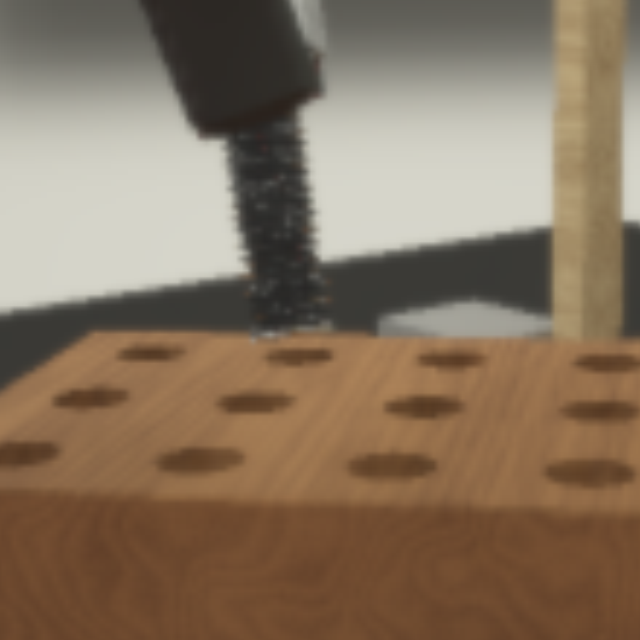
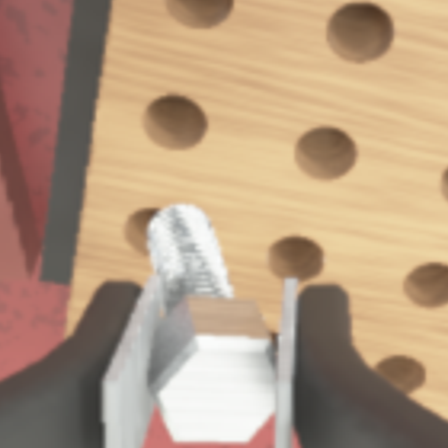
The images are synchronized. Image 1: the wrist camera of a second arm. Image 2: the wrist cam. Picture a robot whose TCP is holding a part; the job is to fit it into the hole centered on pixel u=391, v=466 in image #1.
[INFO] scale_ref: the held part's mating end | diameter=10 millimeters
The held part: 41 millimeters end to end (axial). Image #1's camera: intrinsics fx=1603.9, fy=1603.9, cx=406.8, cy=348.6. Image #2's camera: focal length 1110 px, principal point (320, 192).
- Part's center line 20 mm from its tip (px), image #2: (198, 301)
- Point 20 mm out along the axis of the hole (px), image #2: (137, 310)

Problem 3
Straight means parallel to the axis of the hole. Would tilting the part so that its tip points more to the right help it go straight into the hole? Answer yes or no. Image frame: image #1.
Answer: no

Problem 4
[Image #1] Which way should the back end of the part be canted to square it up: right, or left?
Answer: It should be canted right.
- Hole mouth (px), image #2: (154, 232)
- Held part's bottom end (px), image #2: (179, 231)
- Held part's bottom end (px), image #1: (292, 336)
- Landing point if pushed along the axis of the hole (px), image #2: (188, 181)
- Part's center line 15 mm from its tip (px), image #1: (273, 204)
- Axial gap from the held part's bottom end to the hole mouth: 13.8 mm
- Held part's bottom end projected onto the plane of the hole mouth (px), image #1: (297, 452)

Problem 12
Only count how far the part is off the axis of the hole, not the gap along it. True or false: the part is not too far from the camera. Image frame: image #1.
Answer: False

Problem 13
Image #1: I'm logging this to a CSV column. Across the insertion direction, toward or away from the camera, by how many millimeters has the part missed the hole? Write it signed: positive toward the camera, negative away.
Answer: -6.3
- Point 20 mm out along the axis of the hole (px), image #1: (386, 290)

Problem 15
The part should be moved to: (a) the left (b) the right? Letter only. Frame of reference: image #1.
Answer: b

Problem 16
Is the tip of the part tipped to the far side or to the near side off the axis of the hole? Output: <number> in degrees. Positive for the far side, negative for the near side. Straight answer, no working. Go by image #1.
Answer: -14
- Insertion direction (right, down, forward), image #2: [0.00, -0.56, 0.83]

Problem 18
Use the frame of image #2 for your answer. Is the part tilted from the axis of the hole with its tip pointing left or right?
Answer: Left

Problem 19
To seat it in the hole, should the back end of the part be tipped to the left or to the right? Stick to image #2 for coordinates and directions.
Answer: left
